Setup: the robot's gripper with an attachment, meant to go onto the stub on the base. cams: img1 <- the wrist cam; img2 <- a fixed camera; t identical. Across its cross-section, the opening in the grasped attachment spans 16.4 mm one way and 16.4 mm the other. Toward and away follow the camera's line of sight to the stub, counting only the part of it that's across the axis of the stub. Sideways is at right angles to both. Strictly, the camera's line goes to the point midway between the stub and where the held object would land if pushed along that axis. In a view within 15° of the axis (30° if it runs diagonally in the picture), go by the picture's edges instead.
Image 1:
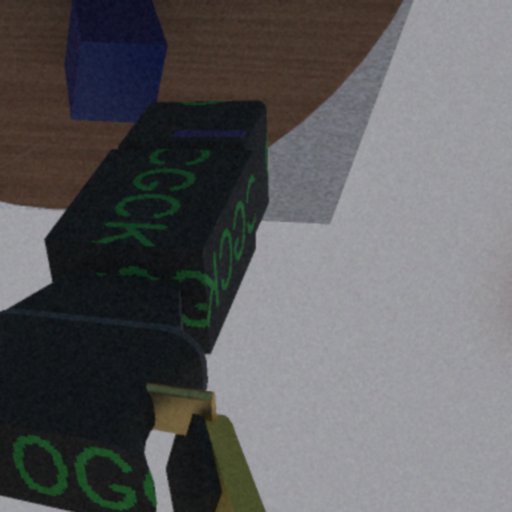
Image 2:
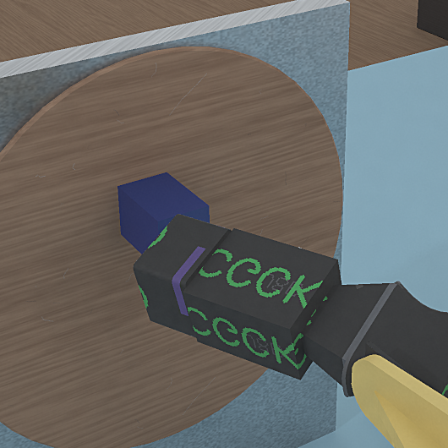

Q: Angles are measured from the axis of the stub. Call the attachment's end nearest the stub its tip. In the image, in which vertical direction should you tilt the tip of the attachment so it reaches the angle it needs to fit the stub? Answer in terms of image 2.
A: Up
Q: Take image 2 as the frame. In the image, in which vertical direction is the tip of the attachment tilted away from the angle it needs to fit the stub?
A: Down
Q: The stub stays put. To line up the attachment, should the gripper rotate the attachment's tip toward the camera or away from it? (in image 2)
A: Rotate the tip 15.3° away from the camera.
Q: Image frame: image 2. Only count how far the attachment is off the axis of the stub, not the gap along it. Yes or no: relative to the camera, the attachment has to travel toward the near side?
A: No
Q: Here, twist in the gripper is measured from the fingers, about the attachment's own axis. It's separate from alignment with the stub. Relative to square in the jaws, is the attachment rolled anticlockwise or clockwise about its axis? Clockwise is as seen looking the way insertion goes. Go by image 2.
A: anticlockwise
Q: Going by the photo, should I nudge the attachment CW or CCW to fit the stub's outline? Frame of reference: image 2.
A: Nudge it 16.0° CW.
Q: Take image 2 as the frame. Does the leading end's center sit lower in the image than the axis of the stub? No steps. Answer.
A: yes
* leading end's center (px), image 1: (208, 155)
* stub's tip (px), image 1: (117, 83)
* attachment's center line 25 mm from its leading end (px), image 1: (167, 226)
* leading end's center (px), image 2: (164, 267)
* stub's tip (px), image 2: (184, 238)
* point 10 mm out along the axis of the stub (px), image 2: (203, 254)
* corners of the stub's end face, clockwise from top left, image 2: (157, 221), (209, 205), (210, 255), (160, 272)
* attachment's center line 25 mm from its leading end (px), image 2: (247, 295)
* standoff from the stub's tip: 16.8 mm
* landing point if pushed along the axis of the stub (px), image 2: (134, 239)
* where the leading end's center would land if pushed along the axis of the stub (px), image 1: (192, 111)
